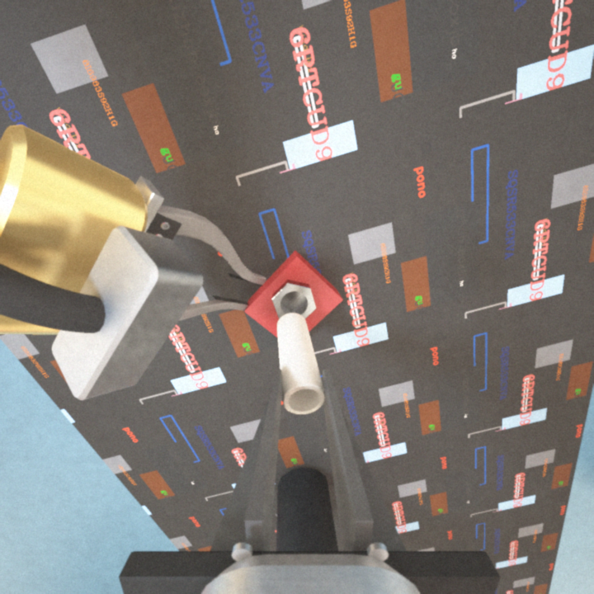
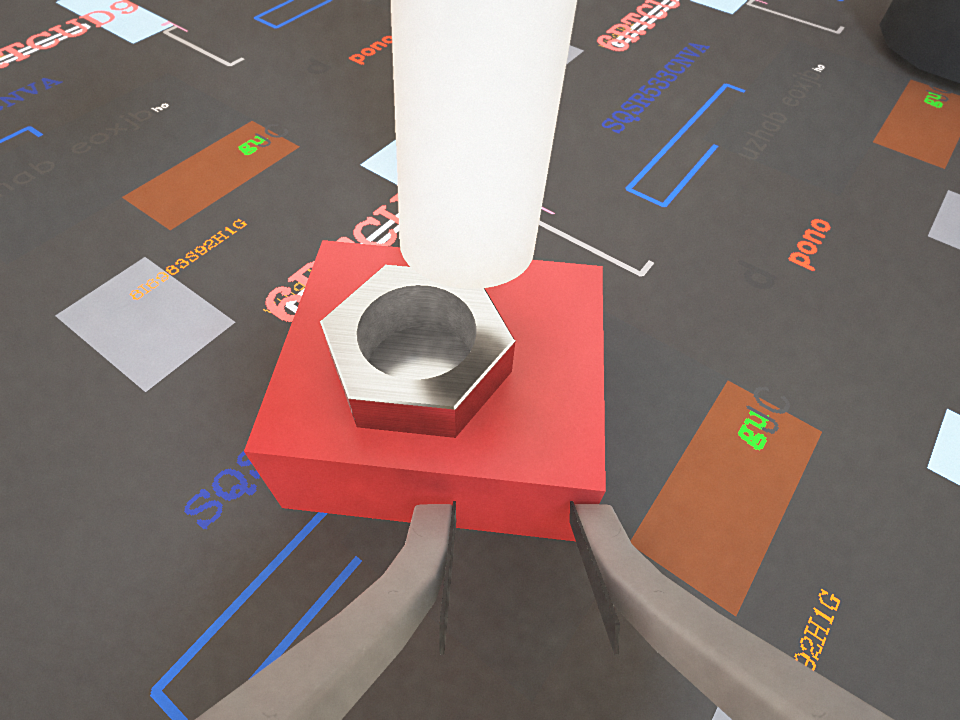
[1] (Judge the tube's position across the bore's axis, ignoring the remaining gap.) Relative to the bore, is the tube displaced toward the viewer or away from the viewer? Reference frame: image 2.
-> Away from the viewer
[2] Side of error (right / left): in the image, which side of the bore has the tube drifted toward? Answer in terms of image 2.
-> Right
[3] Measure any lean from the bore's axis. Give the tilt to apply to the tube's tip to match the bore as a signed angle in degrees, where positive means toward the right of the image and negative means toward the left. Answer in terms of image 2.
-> +3°
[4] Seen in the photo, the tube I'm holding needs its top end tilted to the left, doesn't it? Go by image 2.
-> Yes
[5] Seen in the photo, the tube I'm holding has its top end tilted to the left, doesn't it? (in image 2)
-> No
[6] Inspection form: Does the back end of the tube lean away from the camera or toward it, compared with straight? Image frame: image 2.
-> The back end leans 7° away from the camera.
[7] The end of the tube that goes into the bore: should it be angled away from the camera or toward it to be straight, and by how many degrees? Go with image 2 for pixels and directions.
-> Away from the camera, 7°
